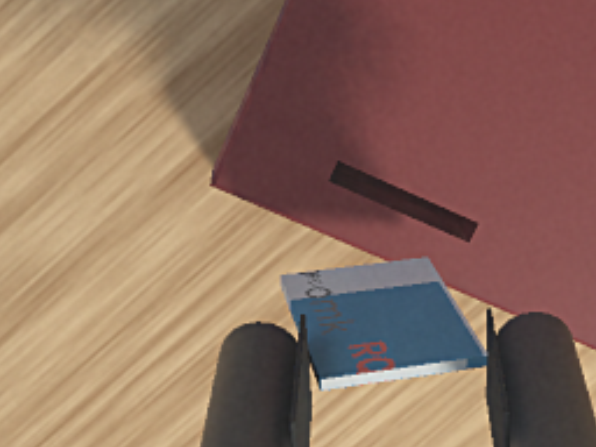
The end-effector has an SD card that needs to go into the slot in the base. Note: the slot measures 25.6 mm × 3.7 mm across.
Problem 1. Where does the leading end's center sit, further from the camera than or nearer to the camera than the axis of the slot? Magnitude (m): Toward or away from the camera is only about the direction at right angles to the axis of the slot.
Further, 0.0062 m
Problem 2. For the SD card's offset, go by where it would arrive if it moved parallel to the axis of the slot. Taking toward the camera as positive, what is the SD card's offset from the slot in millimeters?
-6.2 mm
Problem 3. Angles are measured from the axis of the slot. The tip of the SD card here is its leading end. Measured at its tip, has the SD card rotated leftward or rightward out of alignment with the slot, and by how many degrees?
Leftward, 5°
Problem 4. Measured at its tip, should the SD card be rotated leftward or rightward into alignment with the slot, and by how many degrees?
Rightward, 5°
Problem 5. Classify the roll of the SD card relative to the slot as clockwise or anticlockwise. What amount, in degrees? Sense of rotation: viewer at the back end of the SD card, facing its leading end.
Anticlockwise, 28 deg
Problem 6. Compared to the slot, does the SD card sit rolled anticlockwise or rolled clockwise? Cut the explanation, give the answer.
Anticlockwise
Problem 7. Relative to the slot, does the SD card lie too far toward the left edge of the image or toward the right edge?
It lies too far toward the left edge.
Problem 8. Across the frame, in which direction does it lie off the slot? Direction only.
left
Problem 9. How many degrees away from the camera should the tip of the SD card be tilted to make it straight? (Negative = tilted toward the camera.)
12°
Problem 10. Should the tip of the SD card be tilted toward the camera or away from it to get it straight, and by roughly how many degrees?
Away from the camera, 12°
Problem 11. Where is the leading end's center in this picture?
(354, 271)
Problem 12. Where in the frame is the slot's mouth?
(404, 202)
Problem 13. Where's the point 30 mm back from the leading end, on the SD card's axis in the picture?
(401, 365)
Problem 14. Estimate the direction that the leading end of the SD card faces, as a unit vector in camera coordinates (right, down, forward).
[-0.28, -0.48, 0.83]
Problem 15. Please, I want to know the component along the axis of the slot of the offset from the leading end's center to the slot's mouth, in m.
0.0075 m
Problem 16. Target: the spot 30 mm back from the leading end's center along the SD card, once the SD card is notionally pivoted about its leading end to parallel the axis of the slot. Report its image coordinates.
(369, 334)
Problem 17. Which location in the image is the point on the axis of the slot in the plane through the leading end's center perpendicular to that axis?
(409, 213)
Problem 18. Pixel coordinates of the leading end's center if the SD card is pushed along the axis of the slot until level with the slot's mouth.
(351, 258)
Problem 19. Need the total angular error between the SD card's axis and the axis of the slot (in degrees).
13 deg
